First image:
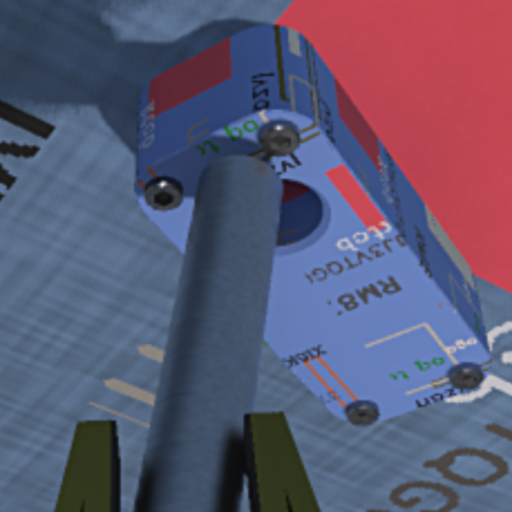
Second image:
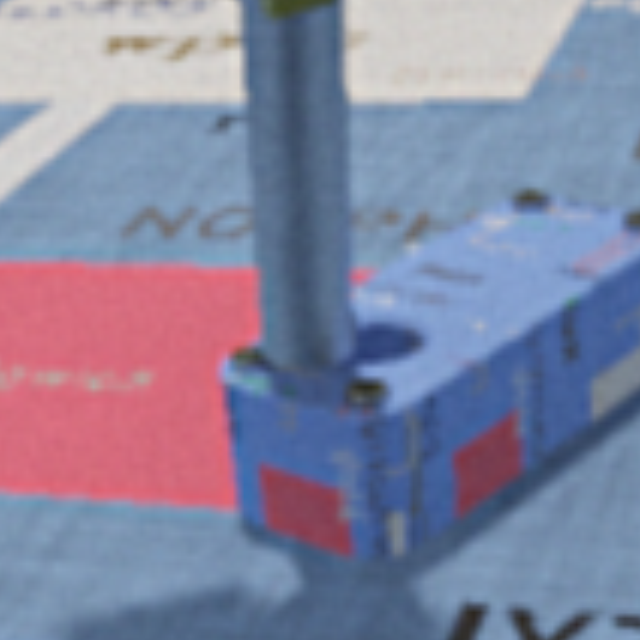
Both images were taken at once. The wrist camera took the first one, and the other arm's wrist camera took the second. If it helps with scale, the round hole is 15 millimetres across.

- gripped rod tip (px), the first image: (240, 186)
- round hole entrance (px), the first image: (275, 218)
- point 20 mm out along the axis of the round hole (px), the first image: (282, 314)
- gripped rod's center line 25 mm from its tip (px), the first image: (219, 312)
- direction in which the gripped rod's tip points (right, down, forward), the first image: [0.18, -0.73, 0.66]
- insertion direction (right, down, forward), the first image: [0.04, -0.73, 0.68]
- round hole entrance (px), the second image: (370, 339)
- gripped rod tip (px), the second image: (308, 344)
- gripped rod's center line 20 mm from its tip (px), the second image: (301, 206)
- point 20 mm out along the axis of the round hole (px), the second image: (359, 198)
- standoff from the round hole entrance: 3.9 mm
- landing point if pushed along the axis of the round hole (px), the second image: (310, 371)
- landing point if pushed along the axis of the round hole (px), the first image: (239, 169)

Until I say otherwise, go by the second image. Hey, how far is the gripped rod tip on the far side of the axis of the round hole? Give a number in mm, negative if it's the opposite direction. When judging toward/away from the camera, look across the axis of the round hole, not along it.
-8.5

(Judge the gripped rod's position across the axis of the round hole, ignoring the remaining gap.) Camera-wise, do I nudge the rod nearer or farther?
farther

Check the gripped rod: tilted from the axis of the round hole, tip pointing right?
no

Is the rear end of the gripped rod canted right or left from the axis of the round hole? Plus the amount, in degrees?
3 degrees right

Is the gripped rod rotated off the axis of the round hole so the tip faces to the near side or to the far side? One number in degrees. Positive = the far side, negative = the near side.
8

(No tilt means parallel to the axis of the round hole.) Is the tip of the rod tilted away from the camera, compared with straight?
Yes
